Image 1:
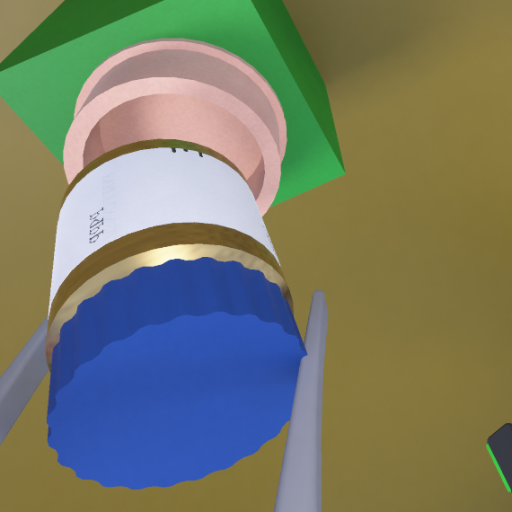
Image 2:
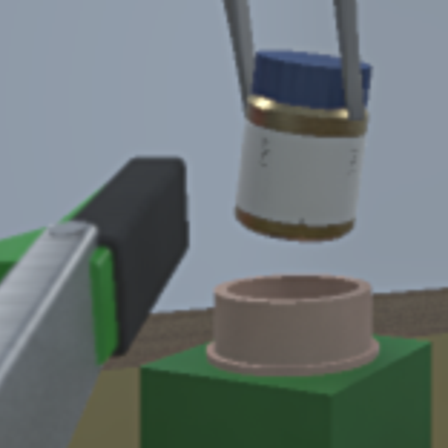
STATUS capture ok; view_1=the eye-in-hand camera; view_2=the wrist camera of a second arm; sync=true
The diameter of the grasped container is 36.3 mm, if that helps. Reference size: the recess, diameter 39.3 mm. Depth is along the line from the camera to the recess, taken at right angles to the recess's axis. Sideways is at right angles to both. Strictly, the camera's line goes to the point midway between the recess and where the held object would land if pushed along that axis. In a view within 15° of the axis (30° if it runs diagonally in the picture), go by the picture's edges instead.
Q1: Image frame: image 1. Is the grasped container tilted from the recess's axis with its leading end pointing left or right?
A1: Left
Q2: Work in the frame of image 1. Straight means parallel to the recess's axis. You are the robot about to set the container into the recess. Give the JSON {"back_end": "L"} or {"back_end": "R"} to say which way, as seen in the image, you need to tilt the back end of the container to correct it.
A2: {"back_end": "L"}
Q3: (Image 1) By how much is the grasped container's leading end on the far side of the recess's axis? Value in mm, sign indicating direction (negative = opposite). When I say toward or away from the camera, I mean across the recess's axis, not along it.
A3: 0
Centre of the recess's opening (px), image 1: [177, 170]
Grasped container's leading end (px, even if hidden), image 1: [162, 212]
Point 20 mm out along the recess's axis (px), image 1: [166, 220]
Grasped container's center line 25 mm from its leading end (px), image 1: [174, 289]
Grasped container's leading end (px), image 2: [293, 225]
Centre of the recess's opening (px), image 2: [293, 286]
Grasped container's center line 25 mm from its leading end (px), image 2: [303, 144]
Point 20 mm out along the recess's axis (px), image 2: [293, 220]
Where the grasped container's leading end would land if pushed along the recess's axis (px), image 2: [293, 286]
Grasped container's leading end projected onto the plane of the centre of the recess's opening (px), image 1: [173, 168]
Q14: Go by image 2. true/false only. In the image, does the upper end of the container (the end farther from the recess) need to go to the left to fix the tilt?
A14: true
